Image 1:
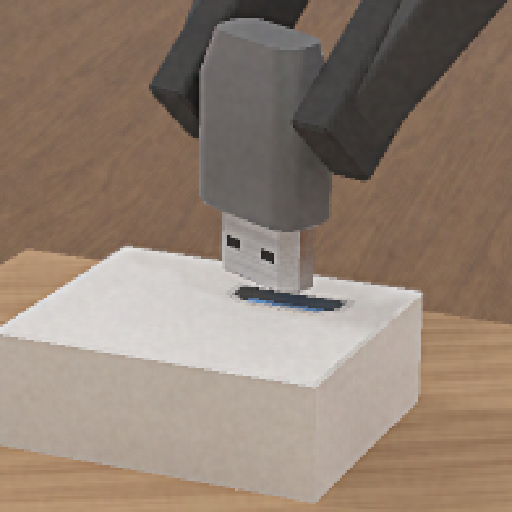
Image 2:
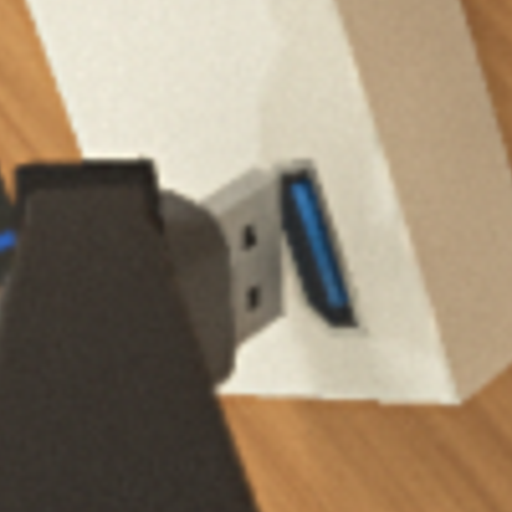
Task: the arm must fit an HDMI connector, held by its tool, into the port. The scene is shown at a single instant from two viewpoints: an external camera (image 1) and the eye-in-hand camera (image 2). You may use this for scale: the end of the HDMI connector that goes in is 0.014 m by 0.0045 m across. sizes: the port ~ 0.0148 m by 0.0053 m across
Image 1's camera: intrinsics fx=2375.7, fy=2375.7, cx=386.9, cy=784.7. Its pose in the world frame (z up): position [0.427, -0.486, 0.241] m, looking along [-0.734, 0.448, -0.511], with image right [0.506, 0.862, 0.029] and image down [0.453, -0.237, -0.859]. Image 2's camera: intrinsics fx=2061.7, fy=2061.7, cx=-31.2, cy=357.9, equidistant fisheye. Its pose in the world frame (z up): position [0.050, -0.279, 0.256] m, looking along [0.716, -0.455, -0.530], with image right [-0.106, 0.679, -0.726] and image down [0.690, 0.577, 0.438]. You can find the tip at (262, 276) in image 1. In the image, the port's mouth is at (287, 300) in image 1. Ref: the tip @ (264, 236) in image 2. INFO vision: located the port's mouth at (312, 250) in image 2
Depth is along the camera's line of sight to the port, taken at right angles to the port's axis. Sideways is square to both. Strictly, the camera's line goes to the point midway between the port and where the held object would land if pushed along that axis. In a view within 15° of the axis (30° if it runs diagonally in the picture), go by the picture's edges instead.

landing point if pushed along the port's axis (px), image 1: (262, 301)
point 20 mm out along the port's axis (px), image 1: (288, 146)
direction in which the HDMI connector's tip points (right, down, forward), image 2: [0.74, -0.47, 0.49]
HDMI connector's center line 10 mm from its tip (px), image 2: (184, 289)

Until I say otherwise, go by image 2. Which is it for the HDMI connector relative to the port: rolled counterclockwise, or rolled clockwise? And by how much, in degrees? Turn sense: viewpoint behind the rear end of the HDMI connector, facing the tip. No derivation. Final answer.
clockwise, 22 deg
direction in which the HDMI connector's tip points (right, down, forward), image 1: [-0.05, 0.83, 0.55]
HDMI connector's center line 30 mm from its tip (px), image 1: (267, 42)
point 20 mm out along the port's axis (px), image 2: (155, 351)
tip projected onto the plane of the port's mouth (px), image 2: (288, 221)

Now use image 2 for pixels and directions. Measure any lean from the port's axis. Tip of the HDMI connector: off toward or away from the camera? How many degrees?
Toward, 3°

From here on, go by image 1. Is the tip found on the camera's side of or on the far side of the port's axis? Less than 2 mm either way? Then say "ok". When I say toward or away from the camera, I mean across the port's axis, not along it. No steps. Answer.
ok
